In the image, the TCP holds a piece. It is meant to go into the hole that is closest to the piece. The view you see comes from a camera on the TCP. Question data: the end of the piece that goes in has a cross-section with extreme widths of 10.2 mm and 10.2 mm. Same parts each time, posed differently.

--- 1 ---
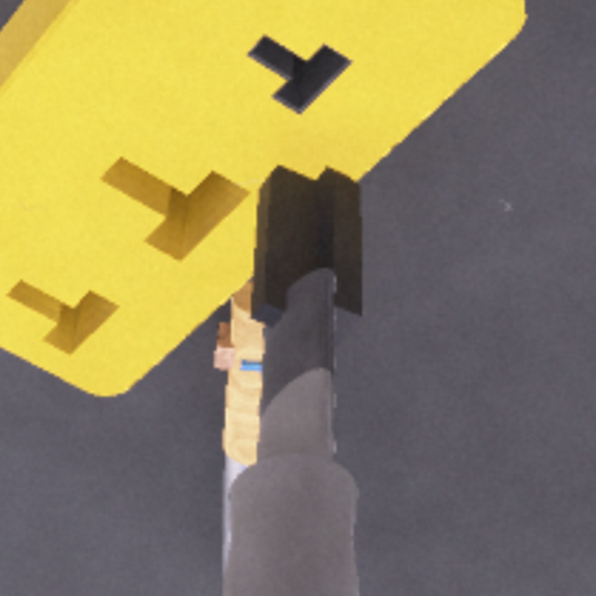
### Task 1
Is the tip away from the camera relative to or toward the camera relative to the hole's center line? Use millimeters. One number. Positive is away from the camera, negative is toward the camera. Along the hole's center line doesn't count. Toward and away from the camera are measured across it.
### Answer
4.1

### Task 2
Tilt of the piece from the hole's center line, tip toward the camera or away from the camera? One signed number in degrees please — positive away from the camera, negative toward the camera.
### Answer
-1

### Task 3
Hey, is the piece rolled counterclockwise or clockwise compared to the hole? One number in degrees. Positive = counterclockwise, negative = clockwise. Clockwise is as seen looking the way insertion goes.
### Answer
8
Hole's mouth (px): (291, 66)

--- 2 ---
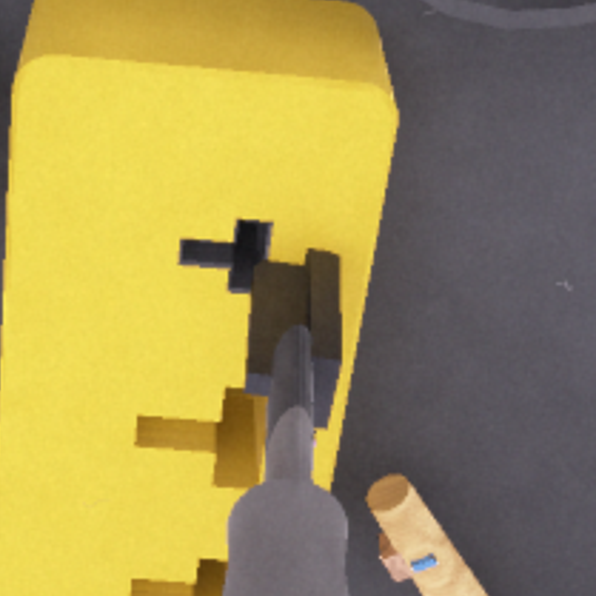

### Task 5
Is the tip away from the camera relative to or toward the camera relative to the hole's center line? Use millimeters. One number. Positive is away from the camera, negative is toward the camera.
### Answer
2.1

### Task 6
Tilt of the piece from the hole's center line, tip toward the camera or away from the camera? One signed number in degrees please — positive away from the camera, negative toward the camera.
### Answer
-1

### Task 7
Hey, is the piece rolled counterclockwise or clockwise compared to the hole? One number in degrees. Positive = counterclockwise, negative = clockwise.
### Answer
-2
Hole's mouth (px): (223, 255)

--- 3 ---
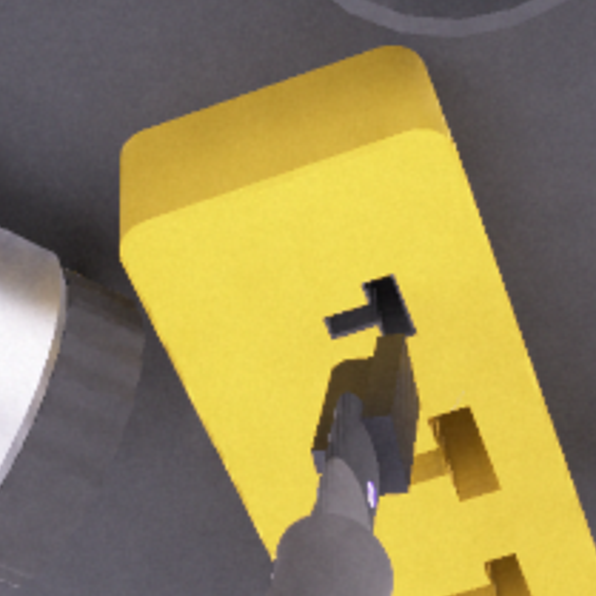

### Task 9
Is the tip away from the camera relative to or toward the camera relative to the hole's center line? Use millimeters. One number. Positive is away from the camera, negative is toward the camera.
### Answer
-2.1

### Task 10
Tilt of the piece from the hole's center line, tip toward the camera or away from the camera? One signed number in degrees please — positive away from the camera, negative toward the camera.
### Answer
14

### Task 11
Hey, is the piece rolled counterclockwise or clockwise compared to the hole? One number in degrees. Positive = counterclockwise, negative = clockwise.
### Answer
-6
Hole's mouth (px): (366, 316)
